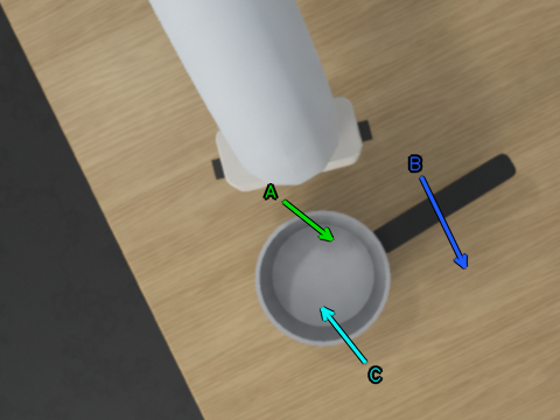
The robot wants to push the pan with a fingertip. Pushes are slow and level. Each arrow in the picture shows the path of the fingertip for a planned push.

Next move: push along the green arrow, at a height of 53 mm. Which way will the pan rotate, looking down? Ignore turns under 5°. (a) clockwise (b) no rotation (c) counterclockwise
a
